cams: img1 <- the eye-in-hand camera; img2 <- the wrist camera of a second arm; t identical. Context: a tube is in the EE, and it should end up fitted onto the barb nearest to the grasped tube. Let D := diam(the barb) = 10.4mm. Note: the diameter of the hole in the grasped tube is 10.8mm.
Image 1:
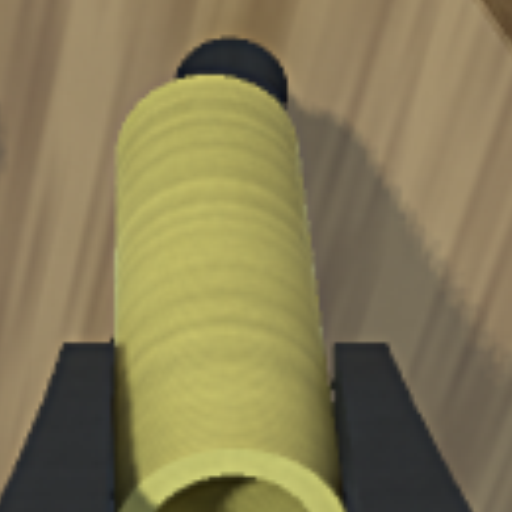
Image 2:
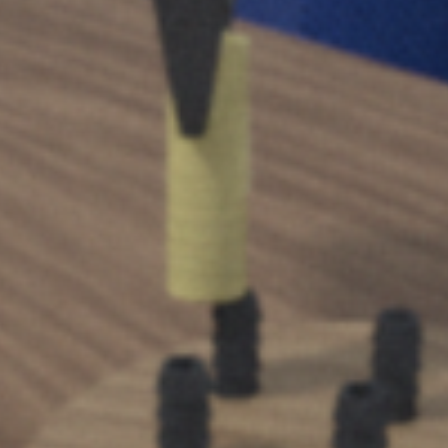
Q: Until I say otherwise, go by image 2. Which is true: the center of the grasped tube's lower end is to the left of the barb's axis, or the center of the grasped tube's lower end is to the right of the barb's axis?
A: Left
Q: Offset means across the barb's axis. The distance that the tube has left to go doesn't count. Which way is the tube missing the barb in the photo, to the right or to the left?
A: It's missing it to the left.
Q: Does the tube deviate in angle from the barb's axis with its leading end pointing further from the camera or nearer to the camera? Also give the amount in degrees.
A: 6° nearer
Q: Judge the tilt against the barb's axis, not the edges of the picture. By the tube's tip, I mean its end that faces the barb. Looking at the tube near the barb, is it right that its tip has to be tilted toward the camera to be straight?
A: No
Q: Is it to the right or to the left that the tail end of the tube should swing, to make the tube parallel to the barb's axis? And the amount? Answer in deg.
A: 0°
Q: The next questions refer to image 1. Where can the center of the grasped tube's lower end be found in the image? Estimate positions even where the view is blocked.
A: [207, 153]
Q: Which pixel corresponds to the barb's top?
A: [216, 208]
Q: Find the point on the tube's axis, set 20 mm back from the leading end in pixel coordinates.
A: [215, 290]
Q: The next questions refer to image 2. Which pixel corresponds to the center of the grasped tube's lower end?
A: [207, 290]
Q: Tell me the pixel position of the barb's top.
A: [236, 294]
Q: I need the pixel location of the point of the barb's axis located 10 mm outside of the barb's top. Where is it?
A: [237, 245]
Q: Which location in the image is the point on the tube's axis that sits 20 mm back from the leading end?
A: [208, 189]
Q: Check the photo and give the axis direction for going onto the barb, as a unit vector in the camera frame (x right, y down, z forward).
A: [0.01, 0.90, 0.44]
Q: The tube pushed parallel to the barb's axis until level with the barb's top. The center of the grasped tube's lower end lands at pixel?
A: [206, 294]
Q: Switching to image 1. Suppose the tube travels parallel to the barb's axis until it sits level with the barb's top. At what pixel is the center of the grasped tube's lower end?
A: [207, 148]
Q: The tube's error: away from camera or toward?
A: Toward the camera.
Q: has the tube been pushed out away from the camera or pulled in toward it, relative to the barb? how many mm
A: pulled in toward the camera, 5.6 mm
